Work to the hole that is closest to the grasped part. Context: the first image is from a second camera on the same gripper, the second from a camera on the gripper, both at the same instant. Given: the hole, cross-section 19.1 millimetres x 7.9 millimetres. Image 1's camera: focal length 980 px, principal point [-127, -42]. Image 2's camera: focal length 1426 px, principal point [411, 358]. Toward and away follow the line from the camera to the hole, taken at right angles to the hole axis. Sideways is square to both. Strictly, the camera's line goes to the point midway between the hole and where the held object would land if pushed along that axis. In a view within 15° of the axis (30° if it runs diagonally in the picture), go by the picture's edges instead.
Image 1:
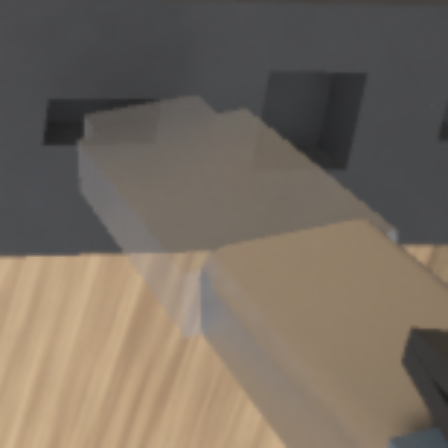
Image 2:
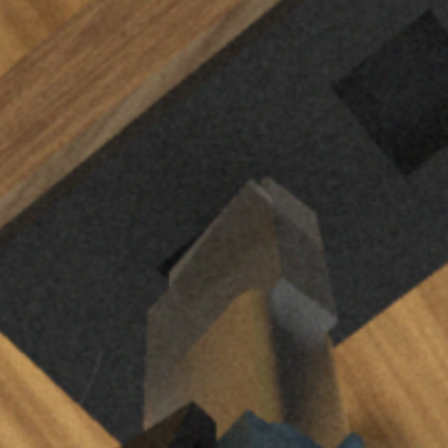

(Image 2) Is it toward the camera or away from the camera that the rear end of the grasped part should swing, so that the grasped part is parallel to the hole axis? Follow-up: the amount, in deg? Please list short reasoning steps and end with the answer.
Tip at [229, 239]
50 mm back along its center line: [241, 412]
If it were straight, that would be at [242, 411]
The difference has a component of 0.6 px away from the camera
At about 7.72 px/mm, that's 0.6 / 7.72 = 0.1 mm
Its rear end leans asin(0.1 / 50) = 0° that way
So: 0°
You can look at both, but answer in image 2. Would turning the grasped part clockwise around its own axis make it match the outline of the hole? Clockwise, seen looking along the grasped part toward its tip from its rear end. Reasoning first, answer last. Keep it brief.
Across its tip, its midline runs from [210, 225] to [247, 252]
Matched to the hole, that would run from [213, 222] to [244, 255]
So it's rolled about 11° counterclockwise
So: yes
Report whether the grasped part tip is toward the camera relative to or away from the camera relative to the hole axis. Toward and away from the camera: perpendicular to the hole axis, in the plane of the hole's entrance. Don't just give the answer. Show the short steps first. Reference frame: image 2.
Image 2: tip at [229, 239], hole at [222, 247]
Image 1: tip at [139, 125], hole at [102, 122]
Let g be the gap along the axis, d the offset away from image 2's camera, and s the offset to the right in image 2
s ≈ 1.2 mm
In image 2 it looks -1.2 mm out along the axis: 0.39 g + 0.92 d - 0.01 s = -1.2
In image 1 it looks 3.9 mm out along the axis: 0.55 g + 0.12 d + 0.82 s = 3.9
Solving: g = 6.2 mm, d = -3.9 mm
So: toward
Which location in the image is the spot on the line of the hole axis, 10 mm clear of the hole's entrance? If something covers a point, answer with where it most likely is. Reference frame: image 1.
[127, 150]
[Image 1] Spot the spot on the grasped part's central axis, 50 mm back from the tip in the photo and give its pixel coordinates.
[334, 329]
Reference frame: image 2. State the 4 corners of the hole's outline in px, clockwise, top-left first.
[155, 267], [254, 189], [288, 227], [190, 304]
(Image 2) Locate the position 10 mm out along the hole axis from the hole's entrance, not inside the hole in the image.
[223, 275]
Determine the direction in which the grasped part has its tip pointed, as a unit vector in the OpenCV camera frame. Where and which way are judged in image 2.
[-0.14, -0.46, 0.88]
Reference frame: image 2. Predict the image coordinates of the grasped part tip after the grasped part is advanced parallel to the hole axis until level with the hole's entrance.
[228, 222]
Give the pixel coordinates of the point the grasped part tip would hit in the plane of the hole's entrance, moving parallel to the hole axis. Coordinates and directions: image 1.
[123, 108]
